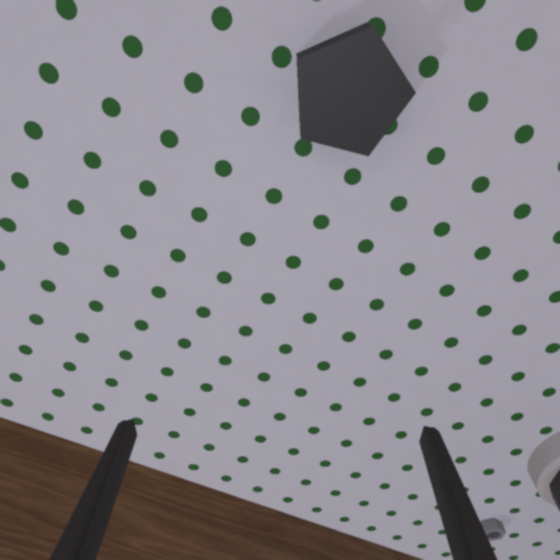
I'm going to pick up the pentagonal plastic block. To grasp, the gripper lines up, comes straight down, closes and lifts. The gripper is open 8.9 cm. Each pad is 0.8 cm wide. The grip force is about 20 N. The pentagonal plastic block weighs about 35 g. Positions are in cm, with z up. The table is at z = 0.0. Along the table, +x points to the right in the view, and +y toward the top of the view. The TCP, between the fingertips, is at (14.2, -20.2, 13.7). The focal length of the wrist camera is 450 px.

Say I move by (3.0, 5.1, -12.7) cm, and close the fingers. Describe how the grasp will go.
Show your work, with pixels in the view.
Open fingertips: (252, 144) and (435, 148)
Their height above the table: 1.0 cm
Way in: clear.
The fingers overlap it by 1.1 cm from their tips.
They meet a corner or a slope.
That's too steep for friction to hold.
Answer: It slips out as the fingers close.
